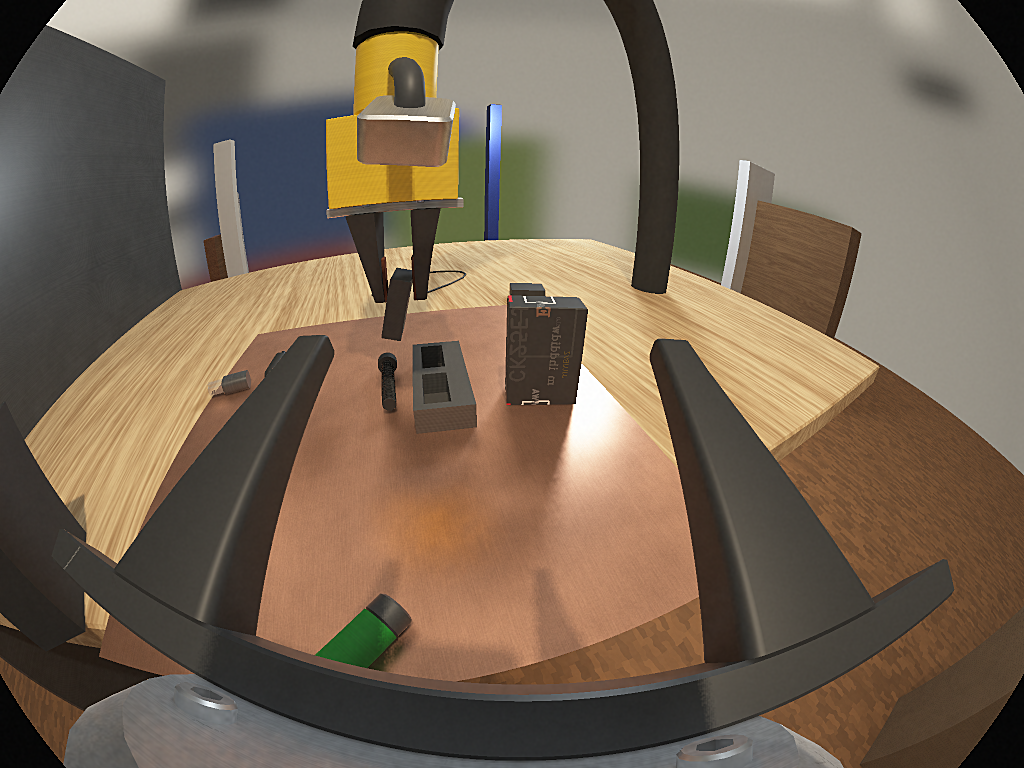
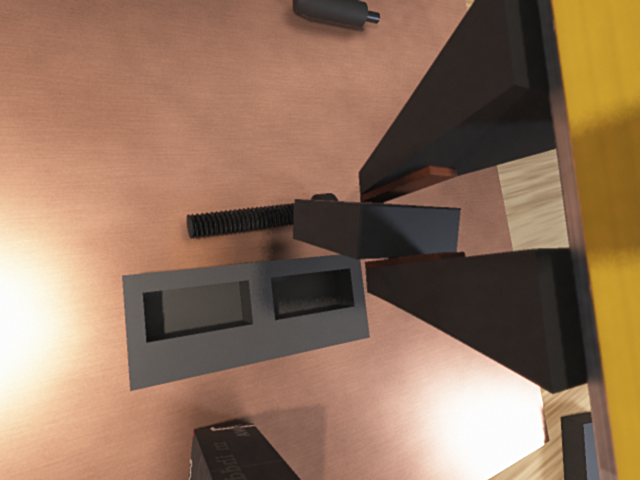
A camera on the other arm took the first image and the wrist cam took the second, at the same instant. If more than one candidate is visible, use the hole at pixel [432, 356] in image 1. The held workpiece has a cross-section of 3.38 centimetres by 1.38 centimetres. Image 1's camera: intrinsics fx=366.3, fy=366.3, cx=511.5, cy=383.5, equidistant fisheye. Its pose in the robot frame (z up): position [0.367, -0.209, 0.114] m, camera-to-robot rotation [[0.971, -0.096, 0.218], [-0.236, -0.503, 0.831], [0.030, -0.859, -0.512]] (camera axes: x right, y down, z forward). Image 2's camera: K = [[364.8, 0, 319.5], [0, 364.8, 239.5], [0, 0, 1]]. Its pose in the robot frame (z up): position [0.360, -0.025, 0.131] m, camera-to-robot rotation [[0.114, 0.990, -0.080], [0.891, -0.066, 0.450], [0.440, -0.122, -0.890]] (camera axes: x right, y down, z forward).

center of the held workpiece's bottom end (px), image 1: [393, 330]
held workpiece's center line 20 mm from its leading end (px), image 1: [397, 304]
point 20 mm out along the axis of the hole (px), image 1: [430, 331]
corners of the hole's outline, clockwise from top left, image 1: [420, 346], [441, 345], [445, 366], [421, 368]
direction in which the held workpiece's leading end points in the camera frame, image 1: [-0.27, 0.85, 0.45]
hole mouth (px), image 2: [314, 292]
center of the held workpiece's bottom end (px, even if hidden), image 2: [335, 219]
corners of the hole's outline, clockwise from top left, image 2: [270, 277], [350, 268], [354, 306], [275, 320]
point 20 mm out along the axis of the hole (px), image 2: [338, 293]
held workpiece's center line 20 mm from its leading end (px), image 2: [366, 224]
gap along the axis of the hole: 22.7 mm
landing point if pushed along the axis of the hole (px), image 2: [309, 228]
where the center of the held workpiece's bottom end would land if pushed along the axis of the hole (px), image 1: [397, 358]
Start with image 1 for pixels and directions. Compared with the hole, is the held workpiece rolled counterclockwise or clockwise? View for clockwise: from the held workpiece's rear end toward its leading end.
clockwise
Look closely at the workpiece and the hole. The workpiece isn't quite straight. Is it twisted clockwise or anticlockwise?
clockwise
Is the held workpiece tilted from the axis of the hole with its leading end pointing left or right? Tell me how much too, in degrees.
14° left
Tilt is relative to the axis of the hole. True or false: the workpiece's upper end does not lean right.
false
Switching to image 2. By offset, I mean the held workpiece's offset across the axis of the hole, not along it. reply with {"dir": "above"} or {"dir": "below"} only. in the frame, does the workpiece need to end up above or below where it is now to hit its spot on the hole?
{"dir": "below"}
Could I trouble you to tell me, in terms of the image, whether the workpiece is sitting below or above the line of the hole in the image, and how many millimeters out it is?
Above, 26.6 mm
